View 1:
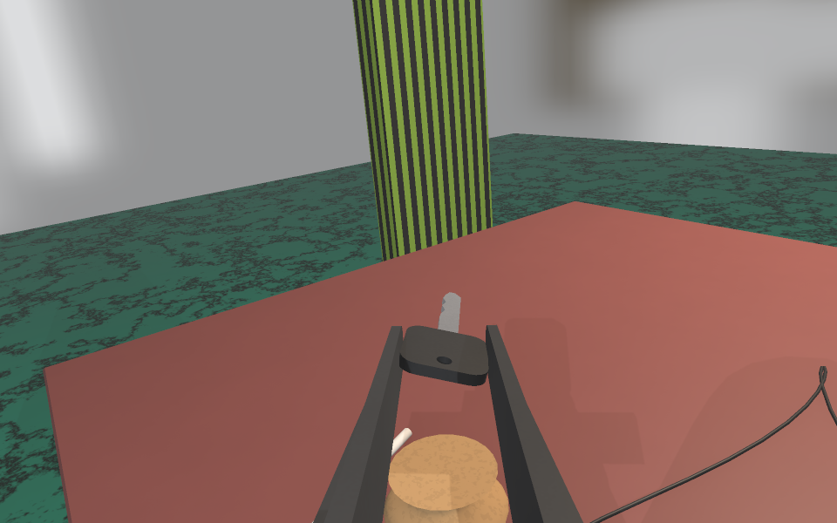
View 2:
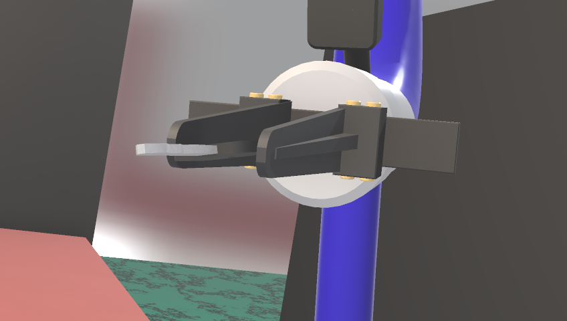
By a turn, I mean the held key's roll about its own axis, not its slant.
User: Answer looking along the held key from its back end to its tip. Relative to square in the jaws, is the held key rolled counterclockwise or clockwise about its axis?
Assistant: Clockwise

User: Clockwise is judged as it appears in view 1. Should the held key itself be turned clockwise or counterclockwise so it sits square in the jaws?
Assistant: Counterclockwise
